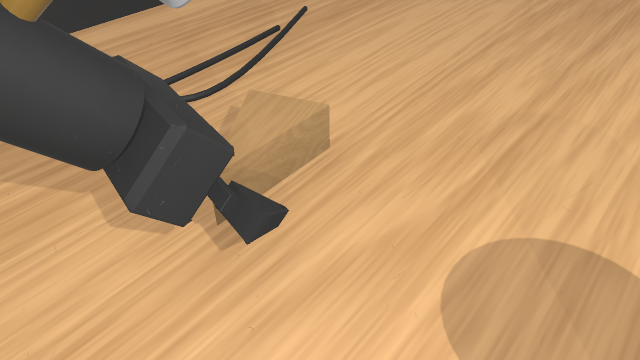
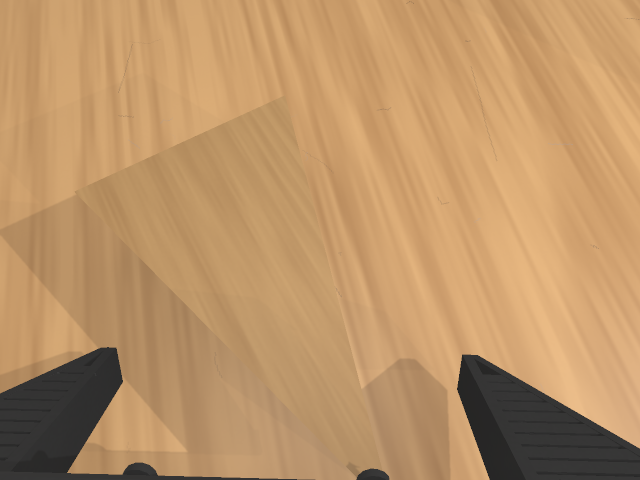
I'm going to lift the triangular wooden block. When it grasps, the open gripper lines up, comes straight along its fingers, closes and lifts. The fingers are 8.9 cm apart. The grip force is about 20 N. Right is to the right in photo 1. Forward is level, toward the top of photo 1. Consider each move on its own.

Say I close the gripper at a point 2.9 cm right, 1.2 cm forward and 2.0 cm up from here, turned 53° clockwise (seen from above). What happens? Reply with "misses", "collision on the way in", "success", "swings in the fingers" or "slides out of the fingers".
slides out of the fingers

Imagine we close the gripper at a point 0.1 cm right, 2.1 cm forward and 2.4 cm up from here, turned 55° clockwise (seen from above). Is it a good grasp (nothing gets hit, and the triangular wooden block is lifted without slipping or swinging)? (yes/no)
no

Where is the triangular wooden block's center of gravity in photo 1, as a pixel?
[267, 142]

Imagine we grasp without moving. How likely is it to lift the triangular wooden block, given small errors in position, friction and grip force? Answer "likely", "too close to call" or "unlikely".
likely

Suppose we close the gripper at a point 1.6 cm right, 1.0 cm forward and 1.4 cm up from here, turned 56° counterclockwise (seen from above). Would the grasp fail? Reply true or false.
false

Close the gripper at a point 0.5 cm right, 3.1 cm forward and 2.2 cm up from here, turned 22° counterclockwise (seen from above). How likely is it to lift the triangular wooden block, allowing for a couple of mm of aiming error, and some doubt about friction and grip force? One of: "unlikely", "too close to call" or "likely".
too close to call
